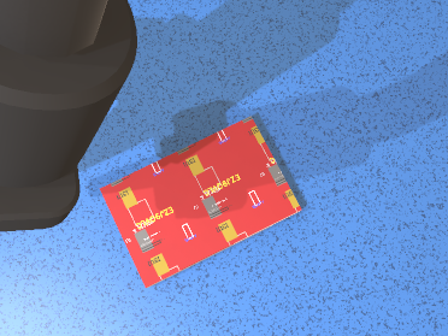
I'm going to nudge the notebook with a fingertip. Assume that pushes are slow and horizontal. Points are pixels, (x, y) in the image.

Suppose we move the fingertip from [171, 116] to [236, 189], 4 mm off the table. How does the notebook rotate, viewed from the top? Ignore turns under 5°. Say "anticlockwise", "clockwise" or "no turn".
clockwise
